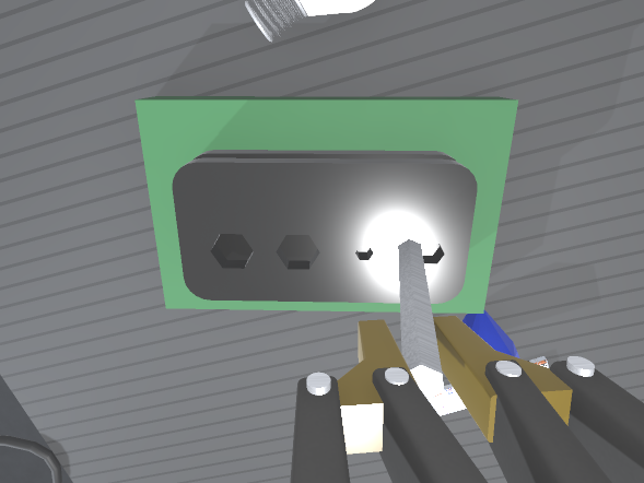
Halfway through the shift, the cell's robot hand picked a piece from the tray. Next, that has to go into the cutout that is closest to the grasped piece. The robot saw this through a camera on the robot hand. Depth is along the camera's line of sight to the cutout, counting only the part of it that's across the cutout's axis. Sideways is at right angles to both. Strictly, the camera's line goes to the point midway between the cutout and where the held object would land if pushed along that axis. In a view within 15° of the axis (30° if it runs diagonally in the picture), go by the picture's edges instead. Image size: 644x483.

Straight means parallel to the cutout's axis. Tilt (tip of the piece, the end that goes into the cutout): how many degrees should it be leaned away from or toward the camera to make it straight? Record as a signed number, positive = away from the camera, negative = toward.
-4.5°
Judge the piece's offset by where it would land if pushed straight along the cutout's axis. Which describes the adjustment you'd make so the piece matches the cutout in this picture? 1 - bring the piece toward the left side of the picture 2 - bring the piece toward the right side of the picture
2
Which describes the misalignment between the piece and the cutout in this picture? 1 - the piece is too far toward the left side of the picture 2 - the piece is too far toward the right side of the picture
1
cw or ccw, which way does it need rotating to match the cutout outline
ccw
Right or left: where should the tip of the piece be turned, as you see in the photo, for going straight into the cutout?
left
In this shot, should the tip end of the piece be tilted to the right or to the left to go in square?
It should be tilted to the left.
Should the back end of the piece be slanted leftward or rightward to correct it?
It should be slanted rightward.
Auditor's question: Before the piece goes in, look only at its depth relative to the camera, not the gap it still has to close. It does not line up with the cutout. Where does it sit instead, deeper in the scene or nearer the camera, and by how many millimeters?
Nearer the camera, 5.9 mm
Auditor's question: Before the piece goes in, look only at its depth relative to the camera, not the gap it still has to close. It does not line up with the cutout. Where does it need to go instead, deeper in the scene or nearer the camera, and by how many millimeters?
Deeper in the scene, 5.9 mm
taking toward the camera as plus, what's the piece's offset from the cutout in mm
+5.9 mm
